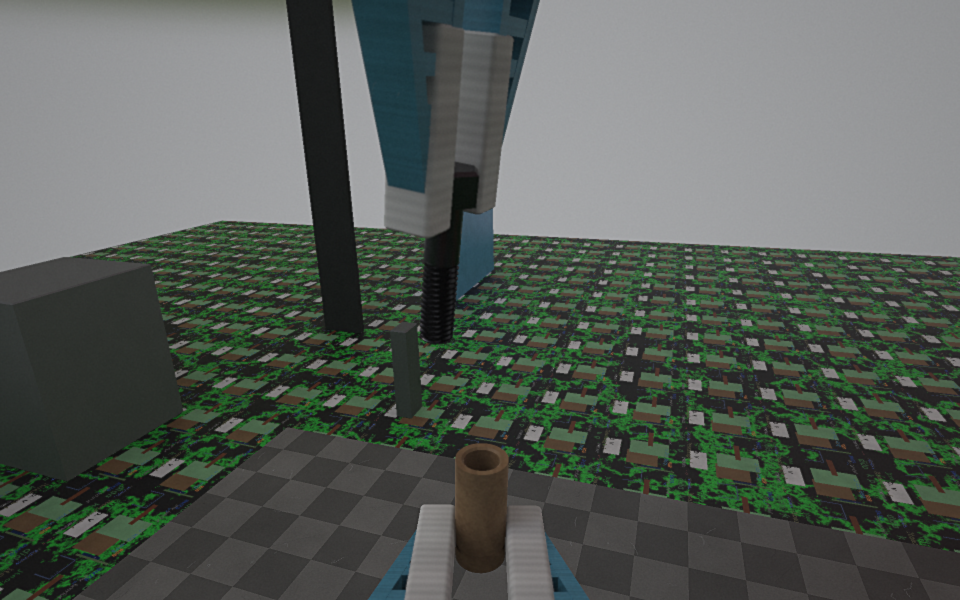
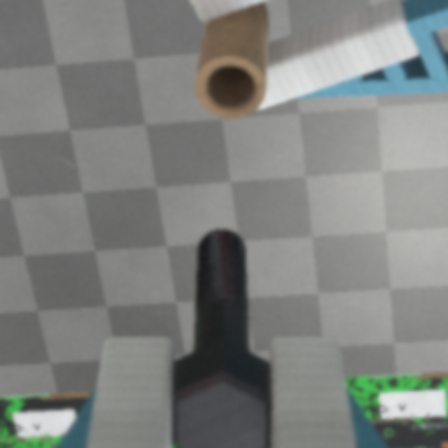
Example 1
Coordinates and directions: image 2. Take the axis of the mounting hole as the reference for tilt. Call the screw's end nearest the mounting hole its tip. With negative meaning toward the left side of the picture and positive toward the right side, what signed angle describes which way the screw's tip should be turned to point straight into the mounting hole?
+3°

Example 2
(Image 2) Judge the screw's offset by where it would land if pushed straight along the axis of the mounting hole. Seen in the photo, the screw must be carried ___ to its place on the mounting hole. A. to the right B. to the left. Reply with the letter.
B

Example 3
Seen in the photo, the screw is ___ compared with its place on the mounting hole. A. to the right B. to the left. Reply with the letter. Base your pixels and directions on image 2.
A

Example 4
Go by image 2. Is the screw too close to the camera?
No.

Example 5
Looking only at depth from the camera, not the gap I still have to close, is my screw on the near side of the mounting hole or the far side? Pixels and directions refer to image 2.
It's on the far side.

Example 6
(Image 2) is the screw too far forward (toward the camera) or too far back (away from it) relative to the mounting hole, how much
too far back, 12 mm

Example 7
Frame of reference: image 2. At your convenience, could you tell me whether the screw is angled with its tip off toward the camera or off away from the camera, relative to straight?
Away
